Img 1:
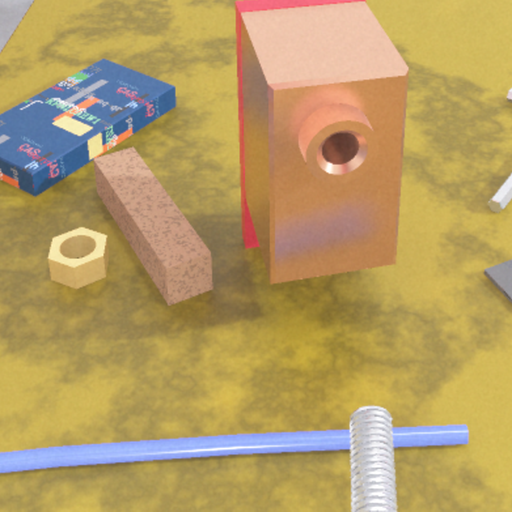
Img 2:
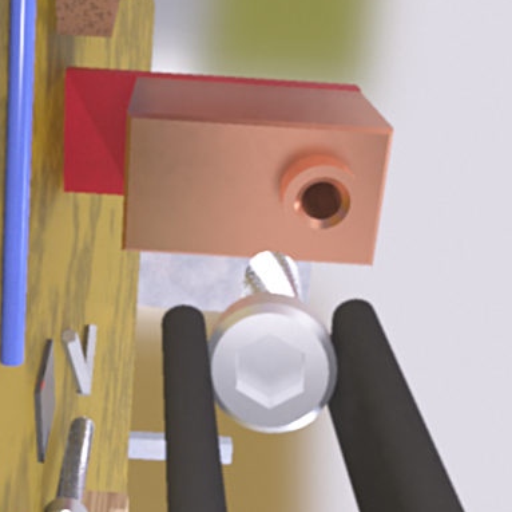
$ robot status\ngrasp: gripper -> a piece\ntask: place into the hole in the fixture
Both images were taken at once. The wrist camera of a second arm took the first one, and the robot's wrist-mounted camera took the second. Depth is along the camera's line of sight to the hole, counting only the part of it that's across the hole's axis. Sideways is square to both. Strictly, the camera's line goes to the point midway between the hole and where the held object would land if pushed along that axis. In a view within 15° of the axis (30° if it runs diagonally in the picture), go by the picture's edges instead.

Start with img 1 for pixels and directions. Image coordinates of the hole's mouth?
[342, 152]
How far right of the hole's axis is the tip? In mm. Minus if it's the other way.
-18.9
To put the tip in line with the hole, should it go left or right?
right
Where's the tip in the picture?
[370, 417]
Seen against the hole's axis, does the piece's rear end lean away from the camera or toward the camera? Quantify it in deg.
away, 2°
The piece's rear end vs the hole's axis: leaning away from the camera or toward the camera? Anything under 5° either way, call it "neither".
neither
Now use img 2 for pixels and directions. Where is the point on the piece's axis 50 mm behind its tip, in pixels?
[269, 361]
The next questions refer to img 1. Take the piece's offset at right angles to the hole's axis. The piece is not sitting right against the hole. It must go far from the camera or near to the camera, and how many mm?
Near to the camera, by 17.6 mm.
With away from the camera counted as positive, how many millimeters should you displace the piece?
-17.6 mm
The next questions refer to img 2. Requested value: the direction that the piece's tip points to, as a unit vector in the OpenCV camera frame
[0.12, -0.08, 0.99]
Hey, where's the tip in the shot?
[271, 277]
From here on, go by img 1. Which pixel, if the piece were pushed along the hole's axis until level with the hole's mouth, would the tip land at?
[300, 220]
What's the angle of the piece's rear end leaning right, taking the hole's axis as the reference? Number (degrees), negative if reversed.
-16
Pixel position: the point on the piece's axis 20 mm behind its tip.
[374, 500]
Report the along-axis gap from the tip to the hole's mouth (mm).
74.1 mm
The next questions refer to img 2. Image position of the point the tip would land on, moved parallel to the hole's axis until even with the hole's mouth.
[244, 155]
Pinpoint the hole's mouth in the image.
[322, 203]
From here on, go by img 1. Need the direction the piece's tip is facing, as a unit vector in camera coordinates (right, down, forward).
[0.00, -0.58, 0.82]
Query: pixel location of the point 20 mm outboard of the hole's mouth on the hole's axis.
[361, 193]
